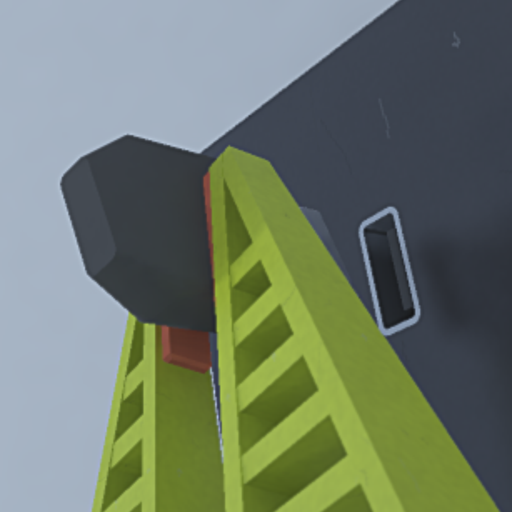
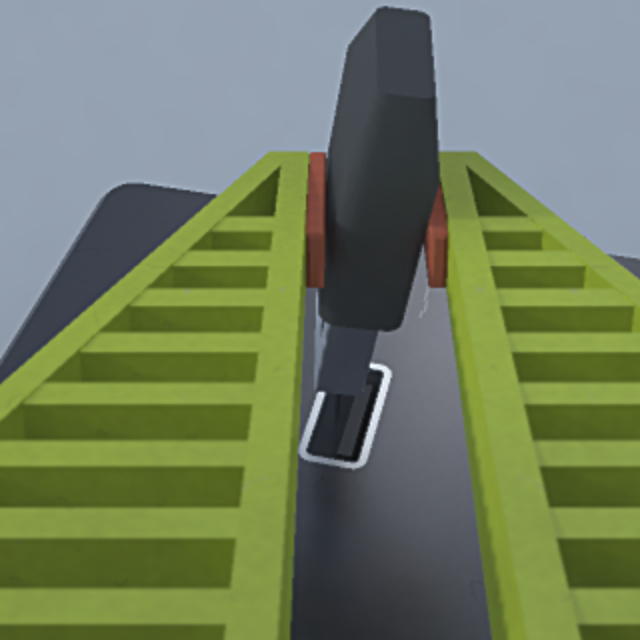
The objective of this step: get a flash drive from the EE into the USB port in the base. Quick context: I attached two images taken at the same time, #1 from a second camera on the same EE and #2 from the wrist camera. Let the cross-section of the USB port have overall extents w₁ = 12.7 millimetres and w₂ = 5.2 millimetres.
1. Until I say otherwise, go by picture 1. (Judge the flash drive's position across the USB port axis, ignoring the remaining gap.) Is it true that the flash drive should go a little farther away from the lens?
No
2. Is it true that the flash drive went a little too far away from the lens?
Yes
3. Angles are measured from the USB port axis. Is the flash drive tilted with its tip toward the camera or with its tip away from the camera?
It's tilted 9.1° with its tip away from the camera.
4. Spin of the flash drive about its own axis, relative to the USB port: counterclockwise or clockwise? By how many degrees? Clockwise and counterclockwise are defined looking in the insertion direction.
13.2° counterclockwise
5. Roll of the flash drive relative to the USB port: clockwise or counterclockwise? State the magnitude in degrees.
13.2° counterclockwise
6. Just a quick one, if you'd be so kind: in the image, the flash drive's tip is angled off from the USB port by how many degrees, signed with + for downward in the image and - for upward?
+1.9°
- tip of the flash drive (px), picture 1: [326, 265]
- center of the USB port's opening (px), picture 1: [388, 270]
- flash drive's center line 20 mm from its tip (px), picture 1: [197, 238]
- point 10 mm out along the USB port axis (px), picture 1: [321, 259]
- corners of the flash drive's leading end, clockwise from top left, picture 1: [292, 232], [319, 210], [362, 300], [332, 322]
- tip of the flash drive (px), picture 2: [338, 346]
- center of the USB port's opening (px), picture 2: [346, 411]
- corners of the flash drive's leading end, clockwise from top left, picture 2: [316, 297], [361, 302], [362, 398], [313, 393]
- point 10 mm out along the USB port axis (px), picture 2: [347, 335]
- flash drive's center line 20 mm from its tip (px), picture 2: [374, 187]
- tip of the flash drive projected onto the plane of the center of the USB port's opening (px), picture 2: [337, 410]
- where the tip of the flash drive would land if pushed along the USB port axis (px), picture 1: [383, 274]
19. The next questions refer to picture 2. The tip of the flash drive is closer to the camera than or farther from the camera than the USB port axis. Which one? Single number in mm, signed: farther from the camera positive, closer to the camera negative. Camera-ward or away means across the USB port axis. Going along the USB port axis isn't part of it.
0.0
